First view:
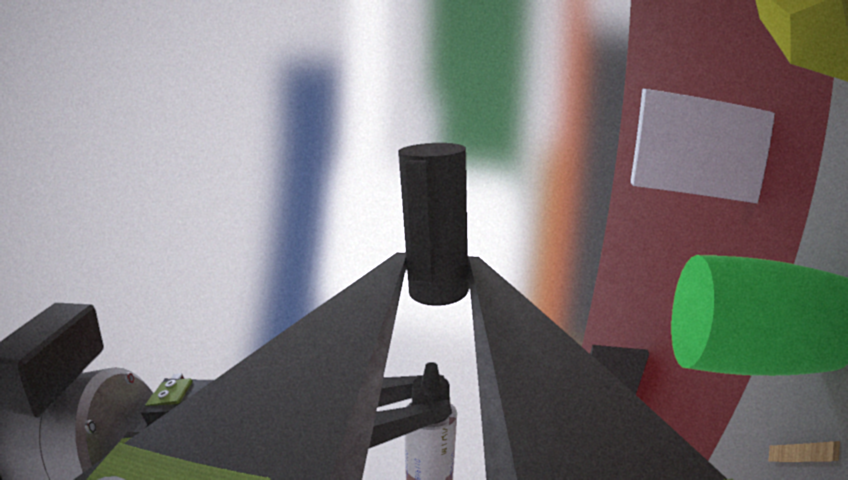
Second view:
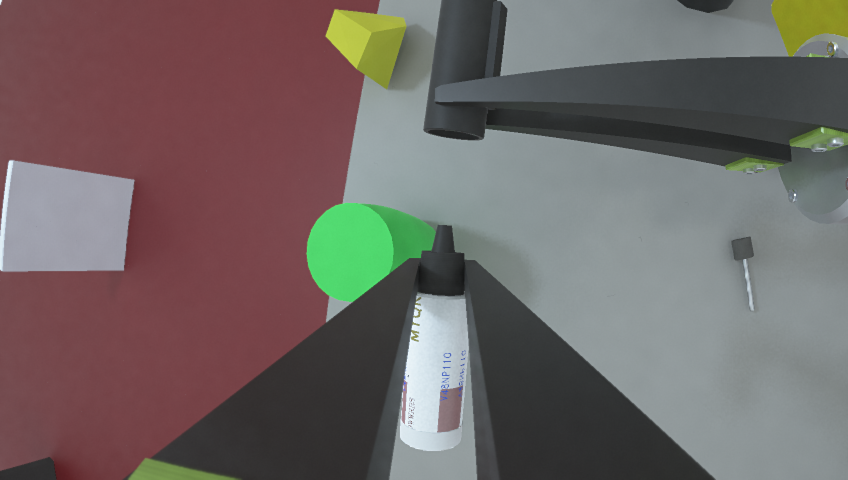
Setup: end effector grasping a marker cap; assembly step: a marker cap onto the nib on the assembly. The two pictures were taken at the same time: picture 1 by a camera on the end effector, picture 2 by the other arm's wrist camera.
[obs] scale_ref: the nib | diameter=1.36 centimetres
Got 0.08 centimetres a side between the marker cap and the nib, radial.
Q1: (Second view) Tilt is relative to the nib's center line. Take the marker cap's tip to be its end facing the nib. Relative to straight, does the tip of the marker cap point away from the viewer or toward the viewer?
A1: away
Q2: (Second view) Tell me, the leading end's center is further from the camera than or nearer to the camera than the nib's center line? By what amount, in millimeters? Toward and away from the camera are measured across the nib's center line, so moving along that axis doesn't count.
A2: further, 2 mm
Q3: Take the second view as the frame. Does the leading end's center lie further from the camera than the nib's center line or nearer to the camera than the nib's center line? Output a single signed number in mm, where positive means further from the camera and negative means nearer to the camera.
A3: 2
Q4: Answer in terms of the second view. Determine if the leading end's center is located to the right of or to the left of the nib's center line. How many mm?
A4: right, 1 mm
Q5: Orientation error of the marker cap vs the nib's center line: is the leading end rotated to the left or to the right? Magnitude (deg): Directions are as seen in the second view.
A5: left, 4°
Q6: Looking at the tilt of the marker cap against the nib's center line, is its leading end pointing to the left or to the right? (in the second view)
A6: left
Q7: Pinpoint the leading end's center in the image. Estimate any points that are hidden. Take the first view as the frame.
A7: x=438, y=291
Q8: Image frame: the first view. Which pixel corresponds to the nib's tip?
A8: x=431, y=365
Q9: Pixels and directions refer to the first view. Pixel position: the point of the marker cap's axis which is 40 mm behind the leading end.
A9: x=432, y=157
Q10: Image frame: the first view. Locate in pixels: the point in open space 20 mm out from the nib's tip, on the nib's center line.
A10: x=432, y=309
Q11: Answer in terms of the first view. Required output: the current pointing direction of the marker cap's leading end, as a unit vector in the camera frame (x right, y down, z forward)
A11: [0.05, 0.92, 0.38]
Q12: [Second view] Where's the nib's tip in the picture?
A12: x=444, y=225
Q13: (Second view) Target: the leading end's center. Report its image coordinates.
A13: x=453, y=134
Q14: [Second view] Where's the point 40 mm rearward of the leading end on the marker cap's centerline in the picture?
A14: x=469, y=9
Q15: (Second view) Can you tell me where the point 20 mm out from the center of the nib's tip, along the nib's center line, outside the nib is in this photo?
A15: x=448, y=155
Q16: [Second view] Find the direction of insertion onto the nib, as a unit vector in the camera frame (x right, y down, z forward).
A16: [-0.06, 1.00, 0.02]
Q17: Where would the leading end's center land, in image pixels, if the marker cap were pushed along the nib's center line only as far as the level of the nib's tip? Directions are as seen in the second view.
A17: x=448, y=225
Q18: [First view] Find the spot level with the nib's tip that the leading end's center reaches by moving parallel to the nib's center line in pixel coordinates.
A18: x=436, y=366
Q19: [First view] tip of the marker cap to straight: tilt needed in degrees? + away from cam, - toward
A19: -5°
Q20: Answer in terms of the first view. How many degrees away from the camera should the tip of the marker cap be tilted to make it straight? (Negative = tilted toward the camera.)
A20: -5°
